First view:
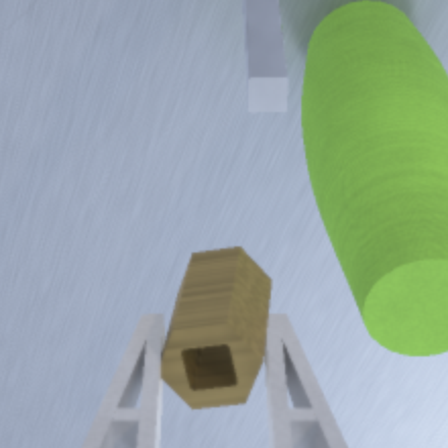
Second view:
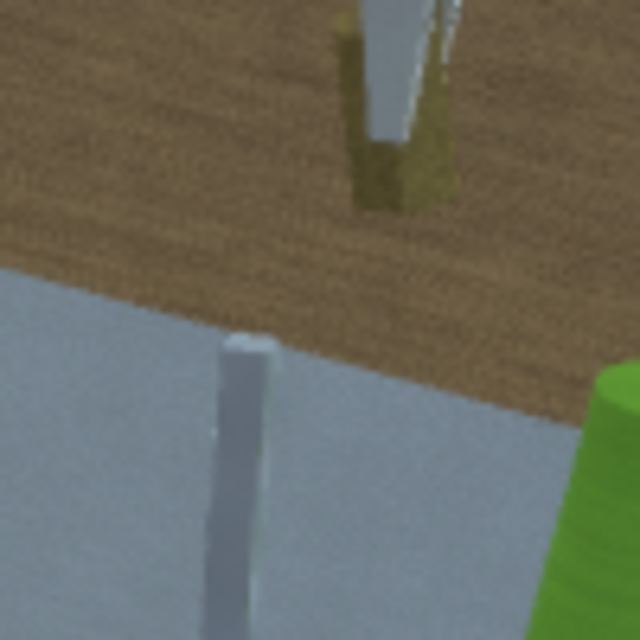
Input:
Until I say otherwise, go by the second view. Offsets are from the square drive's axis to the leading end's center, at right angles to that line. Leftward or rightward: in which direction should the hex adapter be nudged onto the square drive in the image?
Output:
Leftward
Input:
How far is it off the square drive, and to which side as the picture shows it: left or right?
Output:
17.9 mm to the right
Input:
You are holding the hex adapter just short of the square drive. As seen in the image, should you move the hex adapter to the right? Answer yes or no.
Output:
No
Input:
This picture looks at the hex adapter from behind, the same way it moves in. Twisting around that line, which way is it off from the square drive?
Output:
Counterclockwise.
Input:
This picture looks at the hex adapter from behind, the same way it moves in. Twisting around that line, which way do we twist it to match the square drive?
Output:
Clockwise.
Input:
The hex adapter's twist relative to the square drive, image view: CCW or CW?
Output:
CCW
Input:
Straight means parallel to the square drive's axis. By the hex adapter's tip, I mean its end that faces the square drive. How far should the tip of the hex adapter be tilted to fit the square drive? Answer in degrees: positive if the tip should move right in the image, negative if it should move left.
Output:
-11°
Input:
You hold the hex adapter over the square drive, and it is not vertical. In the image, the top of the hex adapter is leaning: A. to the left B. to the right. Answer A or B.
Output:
A
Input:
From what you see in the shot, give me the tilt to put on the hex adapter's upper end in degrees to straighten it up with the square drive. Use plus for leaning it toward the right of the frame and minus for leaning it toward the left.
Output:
11°
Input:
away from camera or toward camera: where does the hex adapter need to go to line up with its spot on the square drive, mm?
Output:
away from camera, 10.8 mm
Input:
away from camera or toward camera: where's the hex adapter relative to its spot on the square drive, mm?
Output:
toward camera, 10.8 mm
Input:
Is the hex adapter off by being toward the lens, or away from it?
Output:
Toward the lens, 10.8 mm.
